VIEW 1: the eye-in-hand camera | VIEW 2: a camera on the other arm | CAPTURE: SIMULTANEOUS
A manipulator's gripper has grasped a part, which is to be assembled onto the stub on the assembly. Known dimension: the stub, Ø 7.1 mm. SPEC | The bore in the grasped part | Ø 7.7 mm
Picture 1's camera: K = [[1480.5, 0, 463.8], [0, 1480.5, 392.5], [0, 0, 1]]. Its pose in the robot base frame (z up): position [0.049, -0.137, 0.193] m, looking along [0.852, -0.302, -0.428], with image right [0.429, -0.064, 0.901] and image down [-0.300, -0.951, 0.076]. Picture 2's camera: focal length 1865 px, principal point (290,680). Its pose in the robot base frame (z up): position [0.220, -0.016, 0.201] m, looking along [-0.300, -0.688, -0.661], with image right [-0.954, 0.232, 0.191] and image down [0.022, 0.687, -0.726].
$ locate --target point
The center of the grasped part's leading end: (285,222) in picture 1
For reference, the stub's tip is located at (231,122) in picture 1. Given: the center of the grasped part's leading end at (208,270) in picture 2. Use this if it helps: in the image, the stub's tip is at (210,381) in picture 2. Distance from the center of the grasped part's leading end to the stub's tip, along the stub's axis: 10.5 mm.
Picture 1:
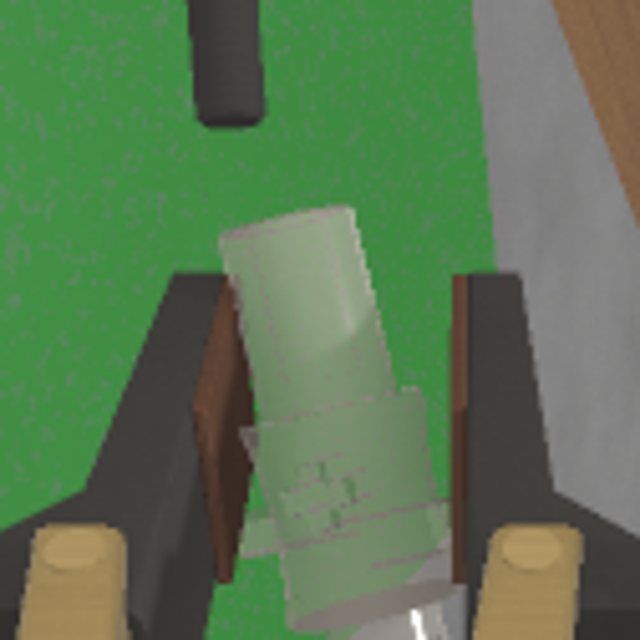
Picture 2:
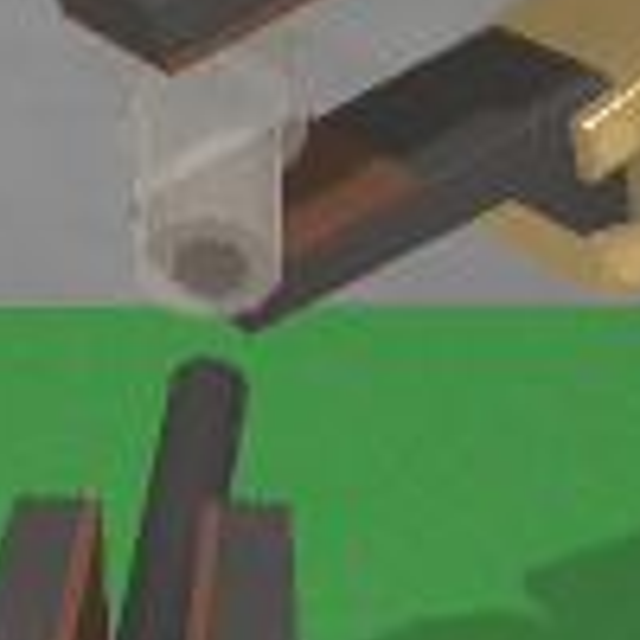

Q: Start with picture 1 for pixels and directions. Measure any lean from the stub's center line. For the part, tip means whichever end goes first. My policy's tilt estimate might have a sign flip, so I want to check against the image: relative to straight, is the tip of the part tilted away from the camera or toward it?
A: The tip is tilted toward the camera.
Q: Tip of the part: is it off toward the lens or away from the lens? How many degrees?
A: Toward the lens, 3.4°
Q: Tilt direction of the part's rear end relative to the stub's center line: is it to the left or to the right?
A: Right
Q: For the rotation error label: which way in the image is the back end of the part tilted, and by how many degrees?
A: Right, 9.3°
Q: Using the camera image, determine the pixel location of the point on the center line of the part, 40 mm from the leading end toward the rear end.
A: (380,607)
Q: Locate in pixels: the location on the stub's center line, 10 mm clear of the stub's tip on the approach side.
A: (239,220)
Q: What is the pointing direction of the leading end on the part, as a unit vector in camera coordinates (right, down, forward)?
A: [-0.24, -0.97, -0.03]
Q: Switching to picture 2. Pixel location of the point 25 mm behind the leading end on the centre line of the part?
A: (212,85)
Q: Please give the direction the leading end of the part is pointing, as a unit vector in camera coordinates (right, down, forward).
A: [0.01, 0.85, -0.52]
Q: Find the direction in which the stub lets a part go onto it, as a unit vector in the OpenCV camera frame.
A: [-0.11, 0.78, -0.62]
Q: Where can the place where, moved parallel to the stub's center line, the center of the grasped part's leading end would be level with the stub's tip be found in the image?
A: (193,344)
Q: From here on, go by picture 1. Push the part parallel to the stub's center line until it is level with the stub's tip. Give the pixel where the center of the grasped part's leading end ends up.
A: (276,119)
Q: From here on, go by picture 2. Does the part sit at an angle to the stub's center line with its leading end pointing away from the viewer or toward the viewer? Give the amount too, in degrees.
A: Away, 6.1 degrees
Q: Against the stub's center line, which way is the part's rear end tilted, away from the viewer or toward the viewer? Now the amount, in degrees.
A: Toward, 6.1 degrees
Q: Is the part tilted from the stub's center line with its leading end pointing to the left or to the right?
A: Right
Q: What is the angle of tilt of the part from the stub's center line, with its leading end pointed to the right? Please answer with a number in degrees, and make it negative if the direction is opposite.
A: +7.9
